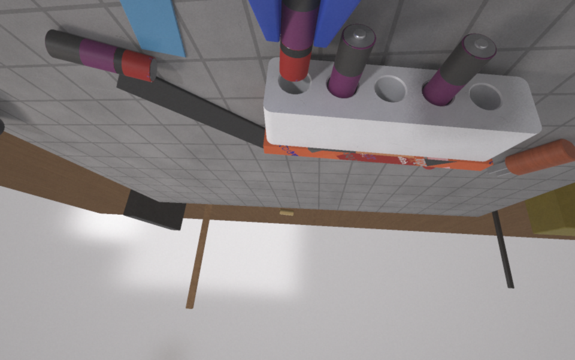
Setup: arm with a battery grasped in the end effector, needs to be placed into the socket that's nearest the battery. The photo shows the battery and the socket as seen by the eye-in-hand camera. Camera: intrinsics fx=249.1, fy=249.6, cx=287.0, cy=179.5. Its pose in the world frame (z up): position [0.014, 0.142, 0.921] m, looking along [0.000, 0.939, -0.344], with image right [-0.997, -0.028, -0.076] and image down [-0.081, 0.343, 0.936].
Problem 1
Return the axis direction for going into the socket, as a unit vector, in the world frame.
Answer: [0.00, 1.00, 0.00]
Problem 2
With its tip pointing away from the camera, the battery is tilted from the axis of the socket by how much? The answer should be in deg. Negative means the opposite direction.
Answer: -1
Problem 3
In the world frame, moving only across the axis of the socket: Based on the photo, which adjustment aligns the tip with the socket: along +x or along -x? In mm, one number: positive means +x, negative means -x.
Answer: -1
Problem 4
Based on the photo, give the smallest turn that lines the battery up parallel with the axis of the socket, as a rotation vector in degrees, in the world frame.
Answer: [-1, 0, 2]
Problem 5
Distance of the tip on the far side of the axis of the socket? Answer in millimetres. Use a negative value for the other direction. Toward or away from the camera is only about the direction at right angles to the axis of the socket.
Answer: 0
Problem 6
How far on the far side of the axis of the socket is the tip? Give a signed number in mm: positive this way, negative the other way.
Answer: 0
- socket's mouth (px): (294,80)
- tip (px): (293,70)
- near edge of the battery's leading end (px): (292,82)
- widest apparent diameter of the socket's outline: 31 px
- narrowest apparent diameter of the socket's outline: 25 px
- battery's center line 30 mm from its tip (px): (299,10)
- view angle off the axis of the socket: 42°
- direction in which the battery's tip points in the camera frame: [-0.06, 0.36, 0.93]
